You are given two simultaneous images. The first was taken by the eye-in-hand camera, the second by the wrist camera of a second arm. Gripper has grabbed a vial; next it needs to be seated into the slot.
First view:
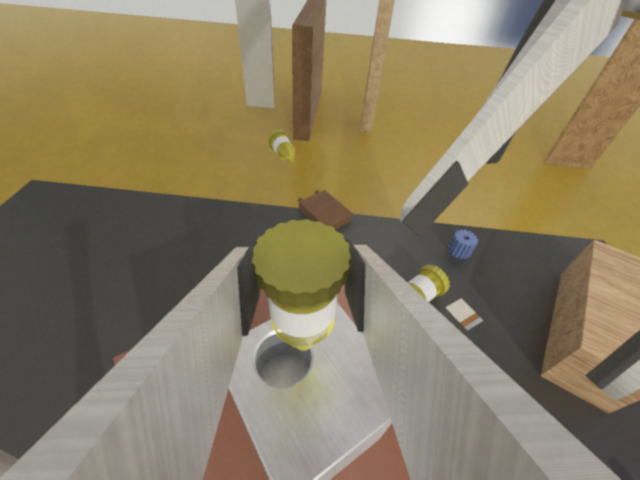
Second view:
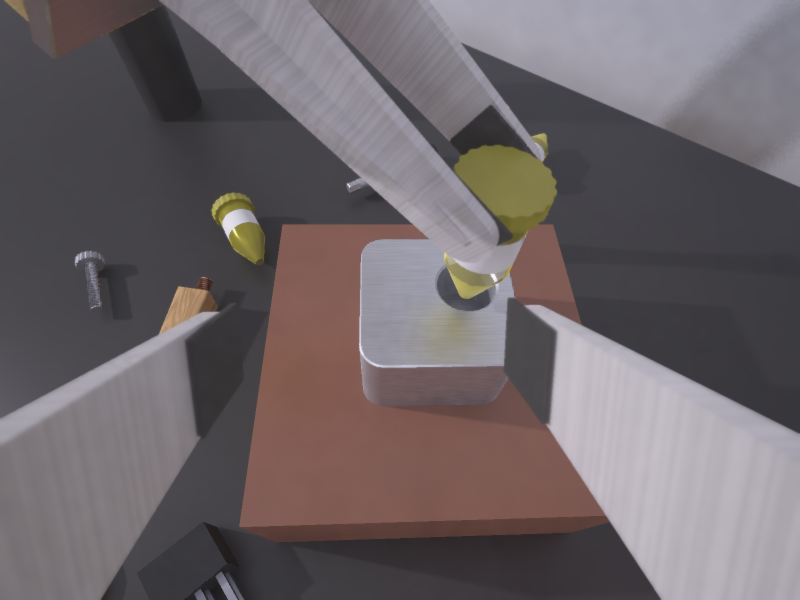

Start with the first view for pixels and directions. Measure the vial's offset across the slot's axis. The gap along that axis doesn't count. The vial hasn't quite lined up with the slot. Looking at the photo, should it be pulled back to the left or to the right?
It should be pulled back to the left.
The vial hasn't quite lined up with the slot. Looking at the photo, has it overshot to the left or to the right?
It has overshot to the right.
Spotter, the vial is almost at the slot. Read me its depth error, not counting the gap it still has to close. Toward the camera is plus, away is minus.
-2.4 mm
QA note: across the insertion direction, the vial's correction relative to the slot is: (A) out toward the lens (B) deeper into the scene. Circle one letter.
A
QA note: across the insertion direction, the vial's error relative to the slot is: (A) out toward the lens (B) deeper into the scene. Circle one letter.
B
